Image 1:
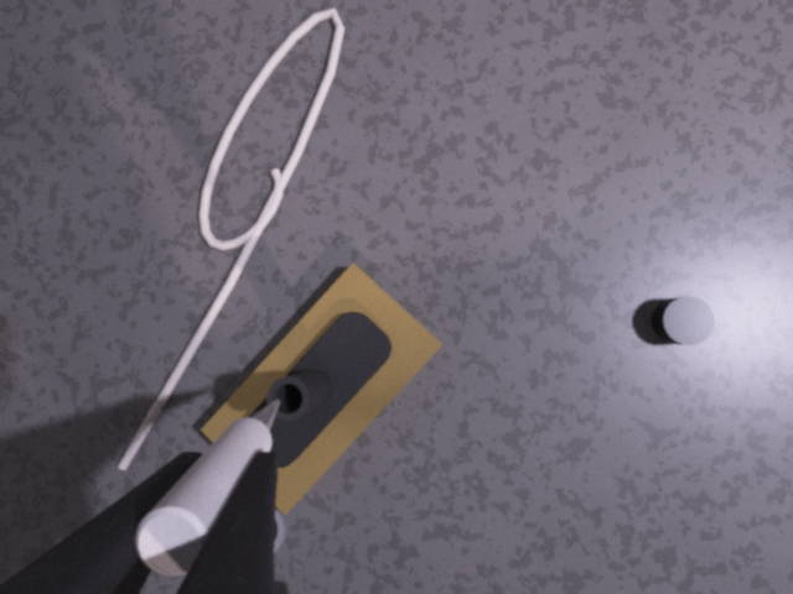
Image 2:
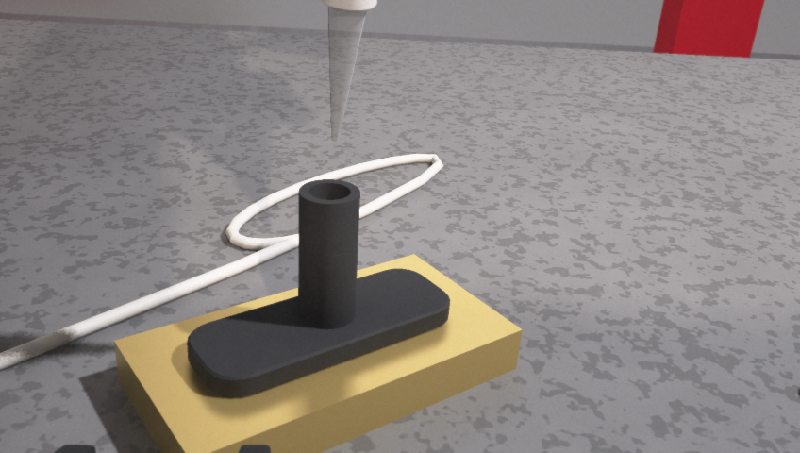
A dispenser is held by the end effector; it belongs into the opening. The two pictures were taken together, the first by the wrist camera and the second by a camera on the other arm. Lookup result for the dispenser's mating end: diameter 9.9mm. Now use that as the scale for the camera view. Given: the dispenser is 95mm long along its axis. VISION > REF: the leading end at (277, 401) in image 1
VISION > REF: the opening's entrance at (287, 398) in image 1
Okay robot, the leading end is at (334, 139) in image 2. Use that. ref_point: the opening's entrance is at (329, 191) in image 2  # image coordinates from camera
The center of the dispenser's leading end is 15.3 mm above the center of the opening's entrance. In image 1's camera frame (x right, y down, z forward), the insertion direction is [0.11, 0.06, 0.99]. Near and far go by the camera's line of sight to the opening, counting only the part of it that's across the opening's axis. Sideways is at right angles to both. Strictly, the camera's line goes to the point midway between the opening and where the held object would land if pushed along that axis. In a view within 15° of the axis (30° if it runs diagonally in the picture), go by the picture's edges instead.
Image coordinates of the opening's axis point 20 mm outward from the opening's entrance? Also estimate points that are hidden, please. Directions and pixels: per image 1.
(270, 405)

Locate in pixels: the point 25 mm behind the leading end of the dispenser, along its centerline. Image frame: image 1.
(260, 424)

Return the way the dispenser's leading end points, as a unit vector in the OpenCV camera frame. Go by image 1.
[0.00, -0.10, 1.00]

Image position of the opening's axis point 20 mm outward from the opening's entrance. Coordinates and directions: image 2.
(331, 124)

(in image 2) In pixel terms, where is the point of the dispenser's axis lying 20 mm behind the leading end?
(341, 73)

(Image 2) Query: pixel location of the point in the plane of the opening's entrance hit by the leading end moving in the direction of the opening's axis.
(333, 190)

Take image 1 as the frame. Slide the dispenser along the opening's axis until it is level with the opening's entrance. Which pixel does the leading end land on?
(290, 396)

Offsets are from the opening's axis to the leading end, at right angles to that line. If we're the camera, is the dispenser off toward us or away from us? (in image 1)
toward us

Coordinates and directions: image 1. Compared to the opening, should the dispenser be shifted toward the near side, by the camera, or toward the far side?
Toward the far side, 1.1 mm.

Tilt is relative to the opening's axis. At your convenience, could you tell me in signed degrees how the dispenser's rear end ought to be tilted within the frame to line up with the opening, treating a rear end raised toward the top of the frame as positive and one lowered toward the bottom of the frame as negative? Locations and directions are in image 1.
+11°

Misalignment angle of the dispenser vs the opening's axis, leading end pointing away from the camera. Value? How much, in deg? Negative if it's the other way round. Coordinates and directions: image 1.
+2

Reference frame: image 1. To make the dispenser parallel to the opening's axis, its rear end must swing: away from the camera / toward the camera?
away

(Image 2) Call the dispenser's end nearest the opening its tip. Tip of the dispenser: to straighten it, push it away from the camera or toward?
Toward

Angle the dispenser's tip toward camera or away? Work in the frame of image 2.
toward

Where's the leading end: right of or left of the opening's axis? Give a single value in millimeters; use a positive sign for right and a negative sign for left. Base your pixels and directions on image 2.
+1.1

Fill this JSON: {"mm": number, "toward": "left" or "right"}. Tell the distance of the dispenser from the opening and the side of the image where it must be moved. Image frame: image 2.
{"mm": 1.1, "toward": "left"}
